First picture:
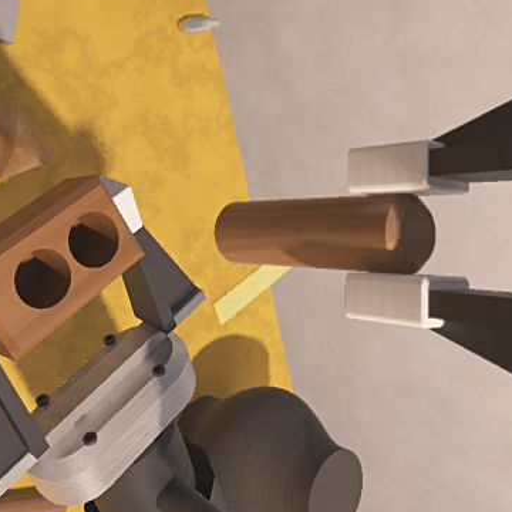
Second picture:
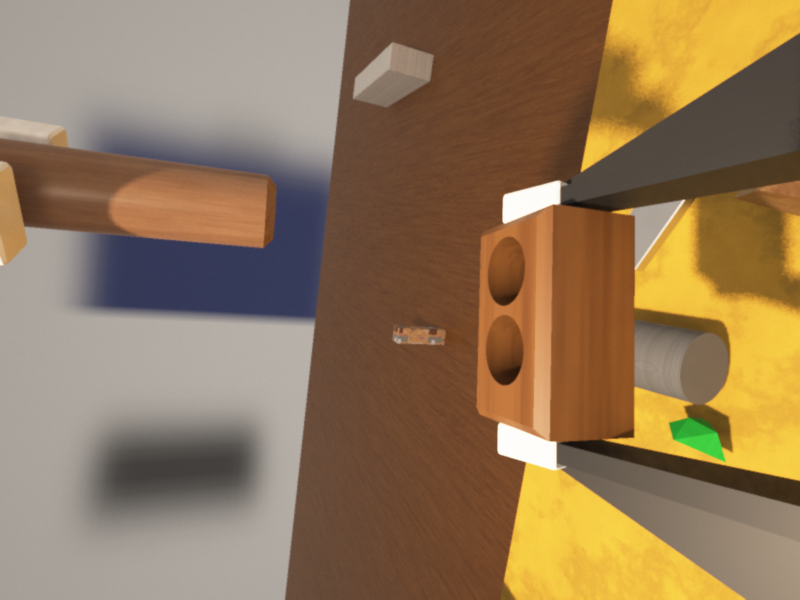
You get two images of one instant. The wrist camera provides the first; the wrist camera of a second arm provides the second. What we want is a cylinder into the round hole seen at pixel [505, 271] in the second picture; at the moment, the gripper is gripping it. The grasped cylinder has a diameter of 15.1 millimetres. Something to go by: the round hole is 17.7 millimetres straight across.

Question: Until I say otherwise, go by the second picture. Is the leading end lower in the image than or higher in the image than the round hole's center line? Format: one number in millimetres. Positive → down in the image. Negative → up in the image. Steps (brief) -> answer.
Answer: Leading end at (274, 212), round hole at (505, 271)
Gap along the axis ≈ 57.2 mm
Pushed straight in, it lands at (510, 239)
Its miss has a component of 32.1 px up in the image
Scale that way ≈ 3.99 px/mm
Offset = 32.1 / 3.99 = 8.0 mm
So: -8.0

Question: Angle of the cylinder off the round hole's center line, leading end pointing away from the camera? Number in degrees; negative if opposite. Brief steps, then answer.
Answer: If it were straight, the cylinder would be seen about 88° from end-on
It's seen about 88° from end-on
Its back end leans 88 - 88 = 0°
So: 0

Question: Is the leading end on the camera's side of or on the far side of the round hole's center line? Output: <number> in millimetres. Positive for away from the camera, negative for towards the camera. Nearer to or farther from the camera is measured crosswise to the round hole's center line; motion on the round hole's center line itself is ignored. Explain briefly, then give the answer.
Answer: The second picture: leading end at (274, 212), round hole at (505, 271)
The first picture: leading end at (233, 232), round hole at (94, 239)
Let g be the gap along the axis, d the offset away from the second picture's camera, and s the offset downward in the second picture
s ≈ -8.1 mm
In the second picture it looks 48.6 mm out along the axis: 0.86 g + 0.51 d + 0.02 s = 48.6
In the first picture it looks -3.0 mm across the axis (down is positive): -0.91 d + 0.42 s = -3.0
Solving: g = 57.0 mm, d = -0.4 mm
So: -0.4
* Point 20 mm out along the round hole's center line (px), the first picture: (128, 240)
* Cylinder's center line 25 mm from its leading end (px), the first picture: (308, 232)
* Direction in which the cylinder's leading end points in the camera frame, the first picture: [-0.63, 0.03, 0.78]
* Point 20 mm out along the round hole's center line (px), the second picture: (432, 265)
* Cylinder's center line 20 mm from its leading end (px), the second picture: (169, 201)
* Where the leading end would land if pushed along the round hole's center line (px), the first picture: (115, 231)
